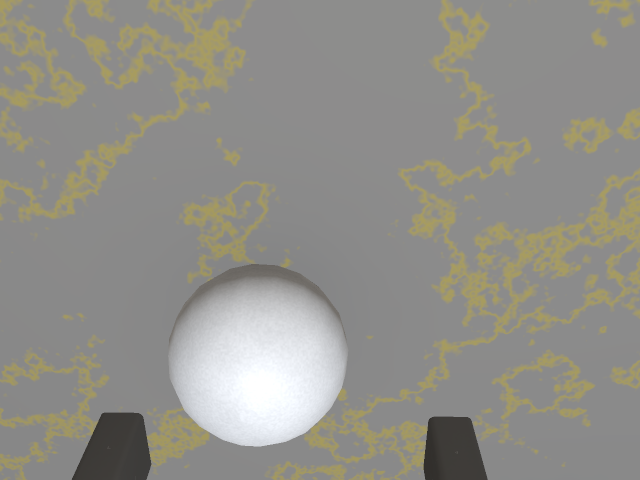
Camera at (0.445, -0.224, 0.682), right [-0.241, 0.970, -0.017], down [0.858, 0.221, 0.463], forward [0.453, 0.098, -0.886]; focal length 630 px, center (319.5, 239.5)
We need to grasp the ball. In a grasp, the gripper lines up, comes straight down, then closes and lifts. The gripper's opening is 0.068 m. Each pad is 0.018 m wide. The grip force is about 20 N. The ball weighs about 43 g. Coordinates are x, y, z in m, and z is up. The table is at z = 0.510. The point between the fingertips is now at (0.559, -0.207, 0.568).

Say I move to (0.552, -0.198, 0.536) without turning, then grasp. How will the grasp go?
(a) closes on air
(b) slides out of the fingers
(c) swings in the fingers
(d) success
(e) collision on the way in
e

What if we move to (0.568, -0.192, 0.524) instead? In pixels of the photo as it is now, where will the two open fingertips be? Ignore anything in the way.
(226, 363) and (441, 365)

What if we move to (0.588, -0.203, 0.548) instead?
(166, 461) and (396, 464)

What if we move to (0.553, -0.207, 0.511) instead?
(196, 294) and (407, 296)

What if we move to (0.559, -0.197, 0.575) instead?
(181, 467) and (468, 471)

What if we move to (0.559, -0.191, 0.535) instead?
(229, 364) and (459, 366)
